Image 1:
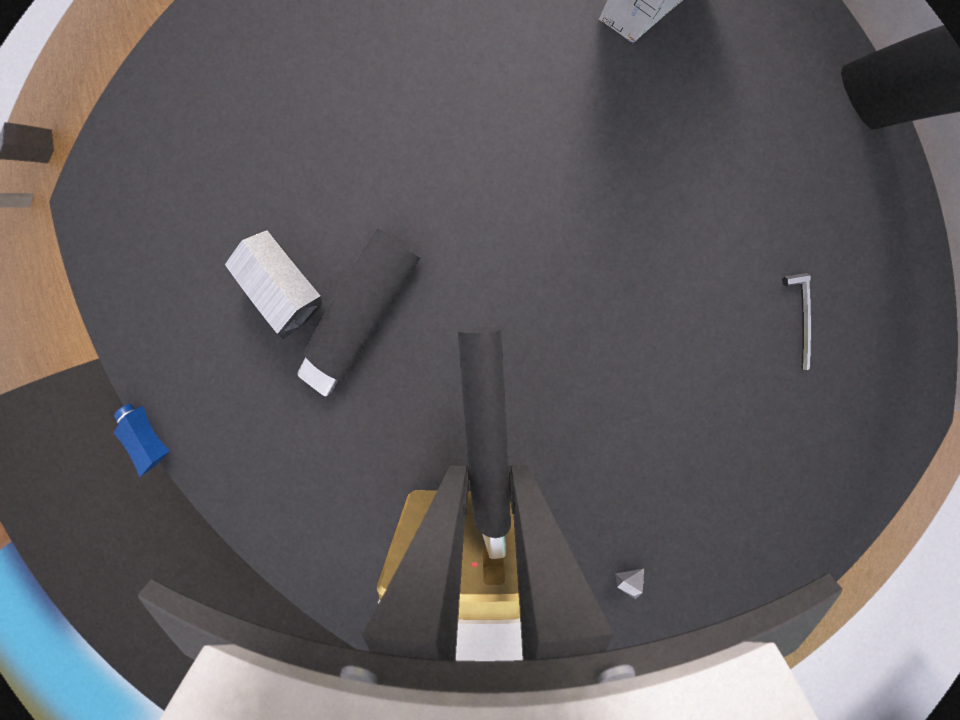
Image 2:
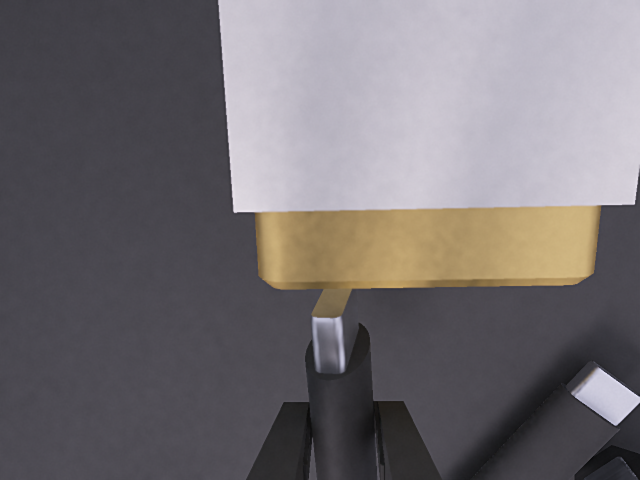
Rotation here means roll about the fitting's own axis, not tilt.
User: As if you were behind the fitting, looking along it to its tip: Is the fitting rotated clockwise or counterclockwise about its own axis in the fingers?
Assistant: counterclockwise

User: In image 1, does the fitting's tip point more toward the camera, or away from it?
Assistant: away

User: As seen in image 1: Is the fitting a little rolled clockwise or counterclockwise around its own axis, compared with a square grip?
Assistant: counterclockwise
